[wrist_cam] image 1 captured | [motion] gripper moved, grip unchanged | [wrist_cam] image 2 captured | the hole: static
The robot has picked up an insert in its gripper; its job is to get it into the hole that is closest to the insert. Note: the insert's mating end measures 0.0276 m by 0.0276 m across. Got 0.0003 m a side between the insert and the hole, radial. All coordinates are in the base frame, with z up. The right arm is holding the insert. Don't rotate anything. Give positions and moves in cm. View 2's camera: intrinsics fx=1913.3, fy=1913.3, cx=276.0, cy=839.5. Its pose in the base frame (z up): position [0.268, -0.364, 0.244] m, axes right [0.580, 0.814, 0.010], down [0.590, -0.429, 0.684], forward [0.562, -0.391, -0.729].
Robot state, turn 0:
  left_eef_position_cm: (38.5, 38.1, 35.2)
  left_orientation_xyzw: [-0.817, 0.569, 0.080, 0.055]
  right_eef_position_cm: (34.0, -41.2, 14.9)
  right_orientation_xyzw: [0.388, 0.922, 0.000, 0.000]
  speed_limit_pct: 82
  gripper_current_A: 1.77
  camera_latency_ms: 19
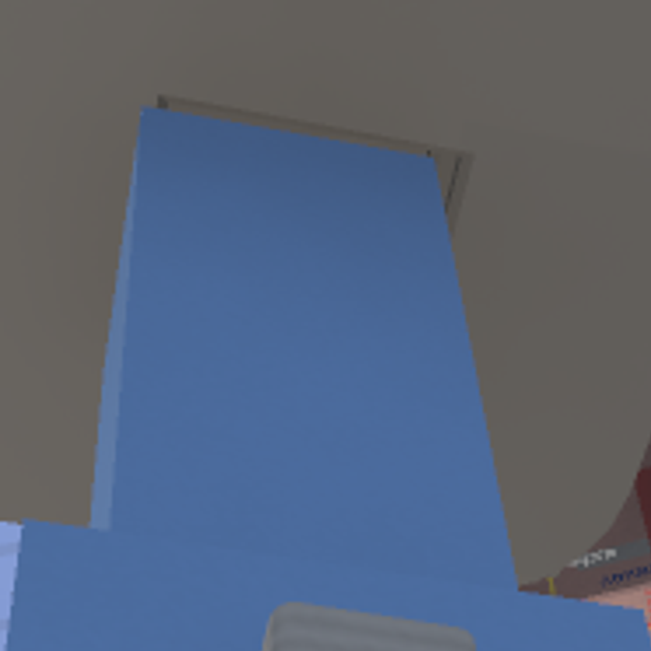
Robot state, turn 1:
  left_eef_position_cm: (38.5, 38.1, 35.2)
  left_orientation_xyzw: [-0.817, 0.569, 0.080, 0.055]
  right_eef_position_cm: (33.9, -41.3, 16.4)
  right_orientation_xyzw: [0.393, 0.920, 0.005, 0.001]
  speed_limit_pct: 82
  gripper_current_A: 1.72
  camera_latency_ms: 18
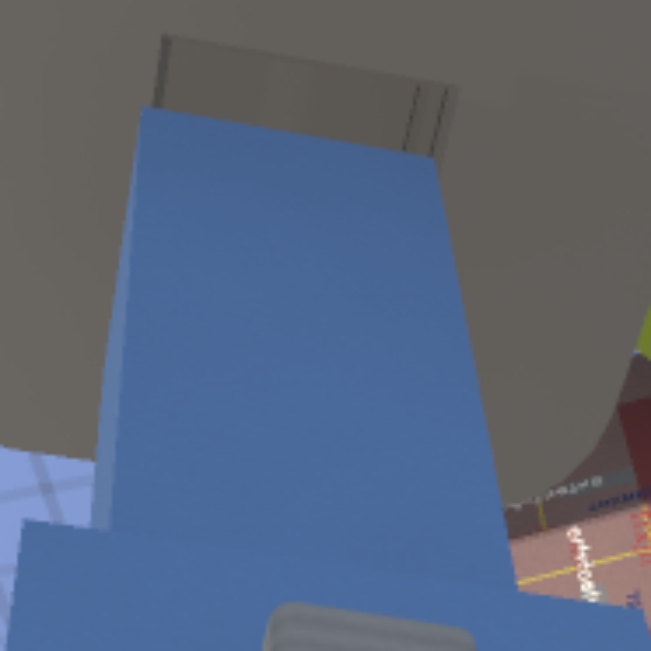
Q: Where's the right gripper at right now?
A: (33.9, -41.3, 16.4)

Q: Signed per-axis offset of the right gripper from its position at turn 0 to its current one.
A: (-0.1, -0.1, 1.5)

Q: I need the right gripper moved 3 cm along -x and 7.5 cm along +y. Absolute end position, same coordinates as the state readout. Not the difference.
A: (30.9, -33.8, 16.4)
